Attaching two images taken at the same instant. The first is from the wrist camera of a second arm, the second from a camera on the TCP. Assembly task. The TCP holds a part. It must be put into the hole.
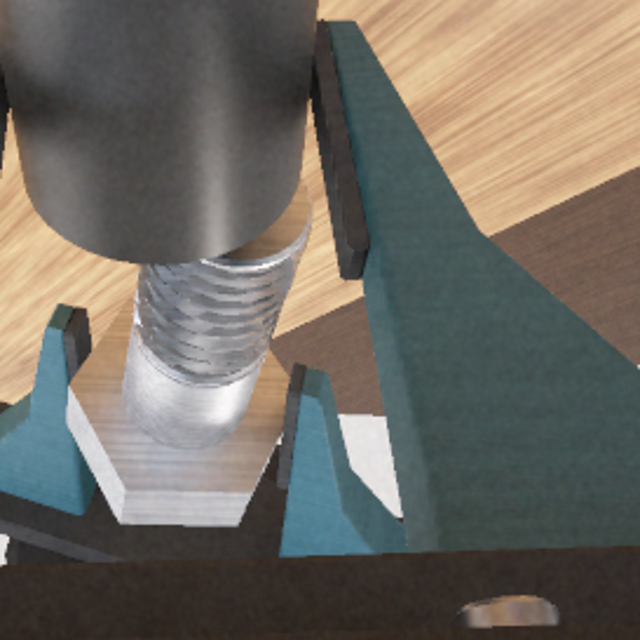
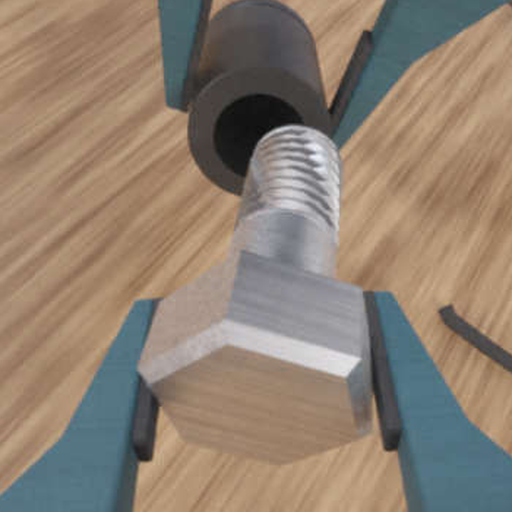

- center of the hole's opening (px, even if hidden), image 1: [162, 156]
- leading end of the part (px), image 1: [233, 195]
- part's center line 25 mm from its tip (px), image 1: [205, 309]
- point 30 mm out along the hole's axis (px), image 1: [168, 315]
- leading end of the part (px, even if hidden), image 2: [297, 165]
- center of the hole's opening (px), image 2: [260, 139]
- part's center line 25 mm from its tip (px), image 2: [285, 241]
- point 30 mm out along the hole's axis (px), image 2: [262, 223]
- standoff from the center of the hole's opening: 6.7 mm
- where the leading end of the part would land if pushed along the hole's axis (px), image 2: [295, 149]
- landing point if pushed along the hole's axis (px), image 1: [234, 155]
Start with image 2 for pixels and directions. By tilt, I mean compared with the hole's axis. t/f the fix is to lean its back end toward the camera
true
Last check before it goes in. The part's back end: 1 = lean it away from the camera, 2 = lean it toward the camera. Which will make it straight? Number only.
2
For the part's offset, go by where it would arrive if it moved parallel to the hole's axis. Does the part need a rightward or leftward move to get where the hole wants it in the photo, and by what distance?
Leftward, 7.7 mm
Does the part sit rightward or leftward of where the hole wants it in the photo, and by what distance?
Rightward, 7.7 mm
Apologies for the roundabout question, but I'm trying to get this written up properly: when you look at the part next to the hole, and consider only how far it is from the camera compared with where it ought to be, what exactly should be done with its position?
Move it closer to the camera
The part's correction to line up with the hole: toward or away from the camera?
Toward
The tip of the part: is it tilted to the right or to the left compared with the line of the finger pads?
right
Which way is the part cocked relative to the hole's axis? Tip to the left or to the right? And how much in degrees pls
right, 8 degrees
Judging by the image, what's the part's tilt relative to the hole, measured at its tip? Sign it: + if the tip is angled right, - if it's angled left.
8°
